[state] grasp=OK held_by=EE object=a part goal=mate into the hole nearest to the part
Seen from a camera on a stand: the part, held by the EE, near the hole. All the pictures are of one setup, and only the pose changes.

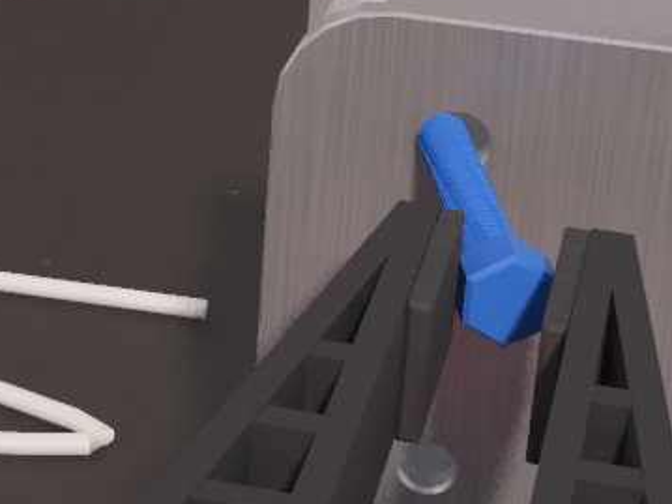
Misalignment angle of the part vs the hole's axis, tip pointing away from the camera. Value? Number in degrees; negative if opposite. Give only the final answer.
6
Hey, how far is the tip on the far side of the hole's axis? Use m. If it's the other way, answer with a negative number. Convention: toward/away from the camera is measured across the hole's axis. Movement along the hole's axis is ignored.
0.000

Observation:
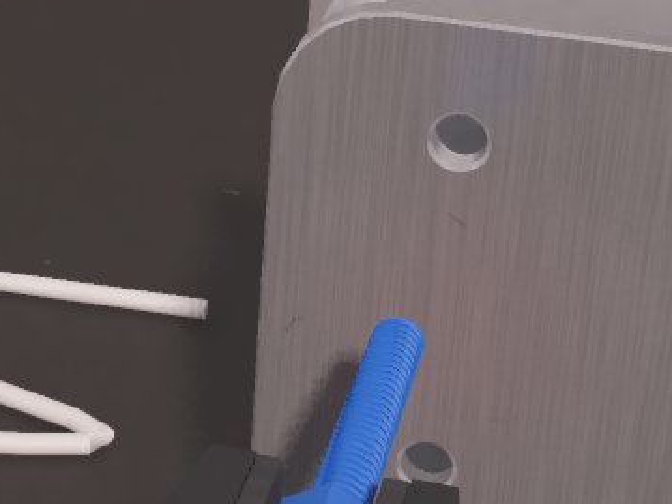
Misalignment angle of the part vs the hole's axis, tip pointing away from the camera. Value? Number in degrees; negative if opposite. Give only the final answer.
0
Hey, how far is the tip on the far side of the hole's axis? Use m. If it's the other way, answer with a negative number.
0.008

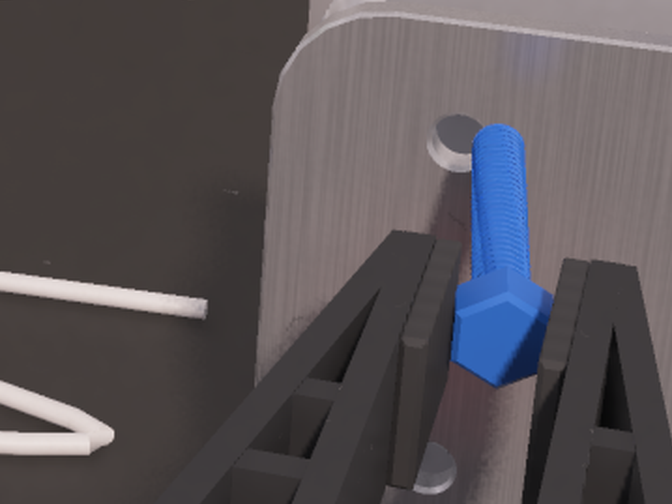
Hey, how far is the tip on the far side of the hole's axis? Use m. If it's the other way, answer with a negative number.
-0.006

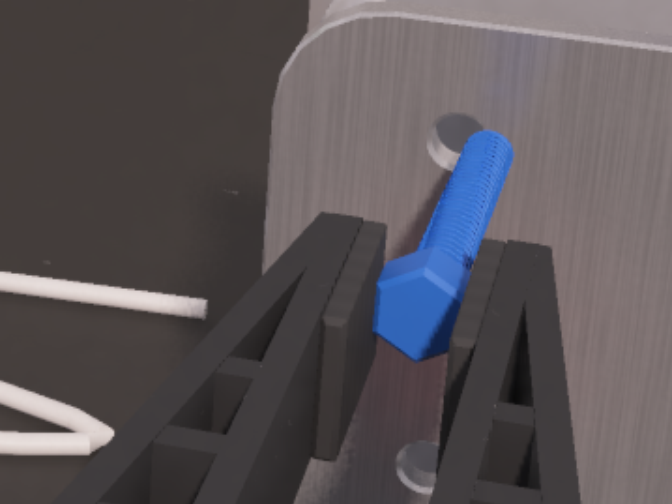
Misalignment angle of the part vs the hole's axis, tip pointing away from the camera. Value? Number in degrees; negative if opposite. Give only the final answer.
1
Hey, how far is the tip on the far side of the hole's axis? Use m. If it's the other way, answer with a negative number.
-0.002
